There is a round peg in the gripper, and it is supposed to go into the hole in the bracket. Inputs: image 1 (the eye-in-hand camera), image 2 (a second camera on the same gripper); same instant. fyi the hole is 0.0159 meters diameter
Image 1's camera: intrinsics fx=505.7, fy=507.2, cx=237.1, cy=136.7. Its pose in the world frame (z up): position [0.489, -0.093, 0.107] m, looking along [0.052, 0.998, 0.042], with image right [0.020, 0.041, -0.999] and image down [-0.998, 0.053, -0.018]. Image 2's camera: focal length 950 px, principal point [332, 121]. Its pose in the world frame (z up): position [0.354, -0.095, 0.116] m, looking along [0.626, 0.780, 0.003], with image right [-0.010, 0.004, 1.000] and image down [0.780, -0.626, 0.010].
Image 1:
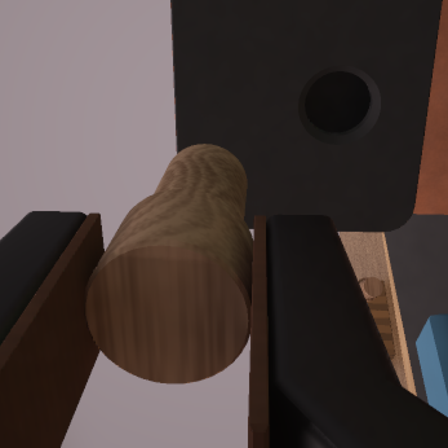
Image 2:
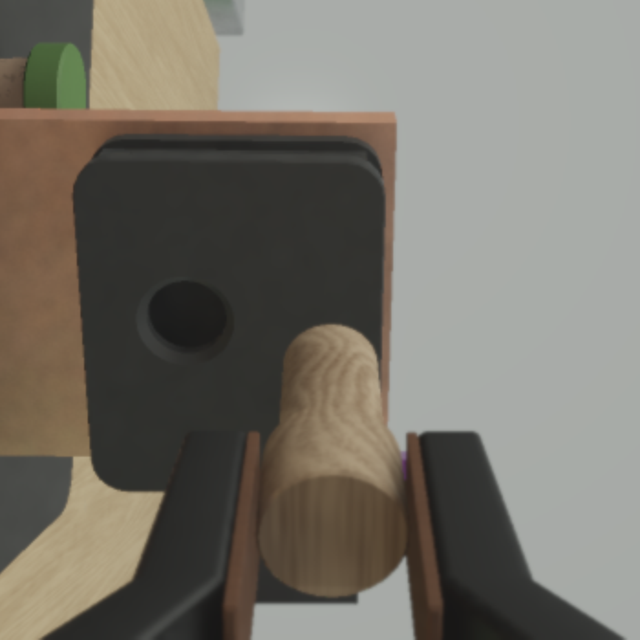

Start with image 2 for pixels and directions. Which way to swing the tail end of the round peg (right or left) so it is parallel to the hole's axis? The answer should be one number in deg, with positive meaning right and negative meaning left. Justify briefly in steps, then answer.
Tip at [330, 366]
30 mm back along its center line: [332, 487]
If it were straight, that would be at [329, 482]
The difference has a component of 3.5 px right
At about 7.3 px/mm, that's 3.5 / 7.3 = 0.5 mm
Its tail end leans asin(0.5 / 30) = 1° that way, so its tip points left
Answer: -1
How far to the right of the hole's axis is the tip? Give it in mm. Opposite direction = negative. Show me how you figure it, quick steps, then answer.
Tip at [330, 366], hole at [185, 321]
Gap along the axis ≈ 28.7 mm
Pushed straight in, it lands at [330, 289]
Its miss has a component of 138.3 px right
Scale that way ≈ 5.09 px/mm
Offset = 138.3 / 5.09 = 27.2 mm
Answer: 27.2
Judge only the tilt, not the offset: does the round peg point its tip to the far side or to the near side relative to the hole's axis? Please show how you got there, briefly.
If it were straight, the round peg would be seen about 31° from end-on
It's seen about 32° from end-on
Its tail end leans 32 - 31 = 1° to the far side, so its tip points to the near side
Answer: Near side
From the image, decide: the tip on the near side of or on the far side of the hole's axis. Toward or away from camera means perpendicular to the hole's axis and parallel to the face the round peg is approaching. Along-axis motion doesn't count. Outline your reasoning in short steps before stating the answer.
Image 2: tip at [330, 366], hole at [185, 321]
Image 1: tip at [205, 183], hole at [339, 106]
Let g be the gap along the axis, d the offset away from image 2's camera, and s the offset to the right in image 2
s ≈ 27.2 mm
In image 2 it looks 0.5 mm out along the axis: 0.49 g + 0.86 d - 0.13 s = 0.5
In image 1 it looks 1.5 mm out along the axis: 0.31 g - 0.74 d - 0.6 s = 1.5
Solving: g = 29.1 mm, d = -11.9 mm
Answer: Near side
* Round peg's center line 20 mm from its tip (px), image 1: [190, 235]
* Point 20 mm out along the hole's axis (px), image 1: [354, 134]
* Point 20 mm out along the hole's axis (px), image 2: [168, 375]
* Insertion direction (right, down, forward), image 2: [0.00, -0.28, 0.96]
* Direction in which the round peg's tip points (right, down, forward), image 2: [-0.01, -0.31, 0.95]
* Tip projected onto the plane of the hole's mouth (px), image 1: [218, 133]
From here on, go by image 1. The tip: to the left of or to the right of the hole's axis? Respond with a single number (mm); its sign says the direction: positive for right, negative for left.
-29.4
